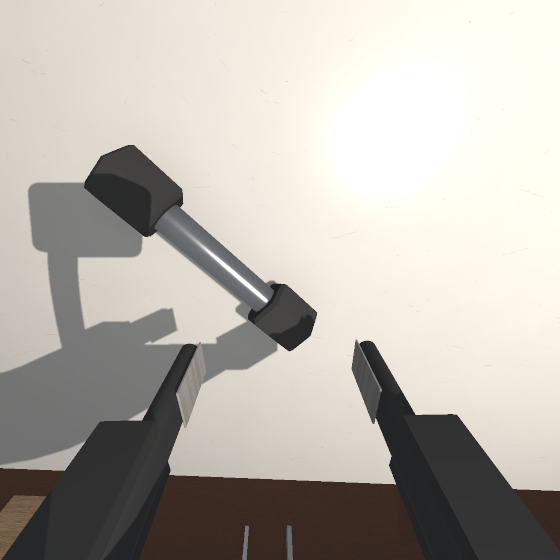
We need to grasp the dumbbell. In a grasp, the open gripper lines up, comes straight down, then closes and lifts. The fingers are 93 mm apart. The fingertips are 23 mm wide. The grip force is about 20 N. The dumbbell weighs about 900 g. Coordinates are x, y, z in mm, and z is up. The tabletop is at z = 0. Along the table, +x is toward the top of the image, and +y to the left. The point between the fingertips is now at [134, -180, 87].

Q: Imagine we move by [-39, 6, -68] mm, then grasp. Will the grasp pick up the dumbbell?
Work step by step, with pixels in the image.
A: Open fingertips: [222, 339] and [320, 337]
Their height above the table: 18 mm
Way in: clear.
The fingers overlap it by 24 mm from their tips.
They meet a corner or a slope.
That's too steep for friction to hold.
Answer: No

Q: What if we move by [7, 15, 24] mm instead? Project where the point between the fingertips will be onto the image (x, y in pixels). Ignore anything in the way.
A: [249, 377]

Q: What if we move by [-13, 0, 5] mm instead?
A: [278, 377]

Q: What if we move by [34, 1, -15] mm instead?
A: [276, 296]

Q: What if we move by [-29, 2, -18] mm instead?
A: [275, 369]

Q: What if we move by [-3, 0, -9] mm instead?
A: [278, 349]

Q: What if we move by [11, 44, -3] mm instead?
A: [207, 338]

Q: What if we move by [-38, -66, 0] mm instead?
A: [374, 398]

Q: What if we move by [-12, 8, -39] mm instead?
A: [268, 333]
